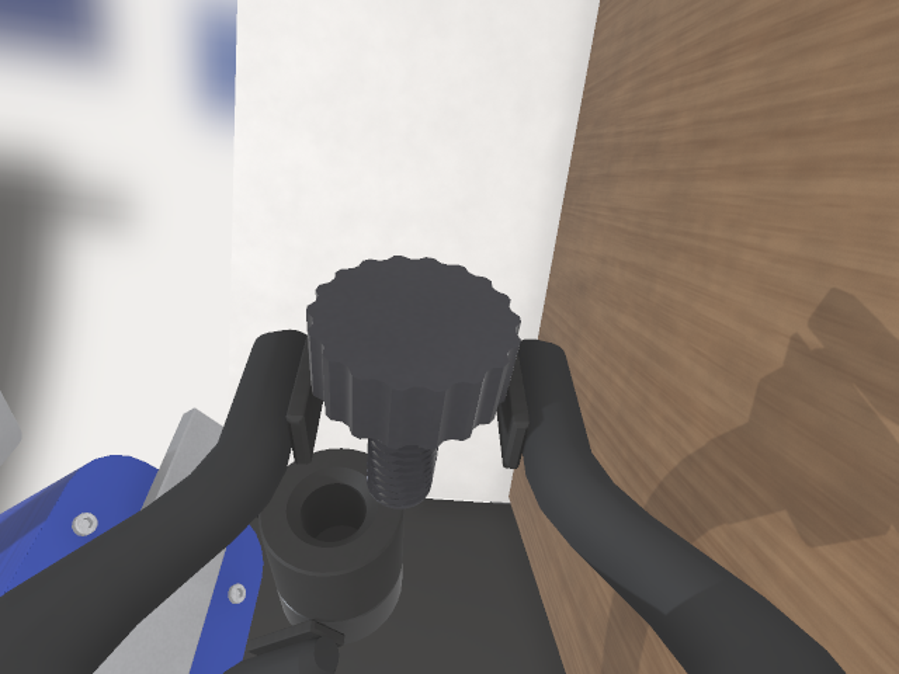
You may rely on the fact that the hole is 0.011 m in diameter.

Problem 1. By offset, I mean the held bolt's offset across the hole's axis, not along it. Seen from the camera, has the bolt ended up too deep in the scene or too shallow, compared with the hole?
Too shallow
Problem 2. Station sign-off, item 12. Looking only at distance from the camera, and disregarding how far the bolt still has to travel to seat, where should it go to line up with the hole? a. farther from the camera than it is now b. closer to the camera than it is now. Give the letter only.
a
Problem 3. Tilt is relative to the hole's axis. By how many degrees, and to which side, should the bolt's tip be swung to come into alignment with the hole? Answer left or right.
3 degrees, right
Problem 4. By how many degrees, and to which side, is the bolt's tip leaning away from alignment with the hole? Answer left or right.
3 degrees, left
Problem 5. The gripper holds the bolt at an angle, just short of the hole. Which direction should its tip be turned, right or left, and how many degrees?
Right, 3 degrees
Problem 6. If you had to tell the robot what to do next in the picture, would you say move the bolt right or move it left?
I'd say move it left.
